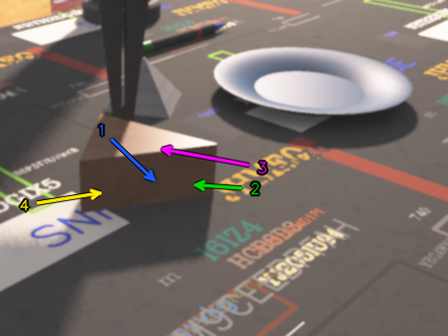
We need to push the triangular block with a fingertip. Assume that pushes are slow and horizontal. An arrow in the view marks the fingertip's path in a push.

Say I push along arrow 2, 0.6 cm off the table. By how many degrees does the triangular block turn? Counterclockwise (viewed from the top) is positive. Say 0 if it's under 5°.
0
